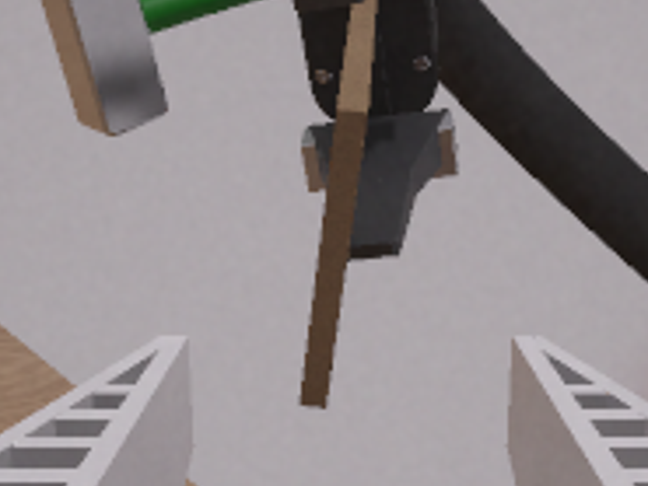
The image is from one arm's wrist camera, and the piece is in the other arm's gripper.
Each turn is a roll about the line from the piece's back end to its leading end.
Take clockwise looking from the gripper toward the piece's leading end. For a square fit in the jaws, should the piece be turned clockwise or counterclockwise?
clockwise

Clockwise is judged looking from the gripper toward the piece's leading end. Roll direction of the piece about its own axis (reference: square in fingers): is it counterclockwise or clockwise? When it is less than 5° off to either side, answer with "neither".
counterclockwise

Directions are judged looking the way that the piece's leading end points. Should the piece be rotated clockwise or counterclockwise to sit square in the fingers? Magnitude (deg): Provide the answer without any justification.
16° clockwise

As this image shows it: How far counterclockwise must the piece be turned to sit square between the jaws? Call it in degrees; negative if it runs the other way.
16

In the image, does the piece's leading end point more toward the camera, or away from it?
toward
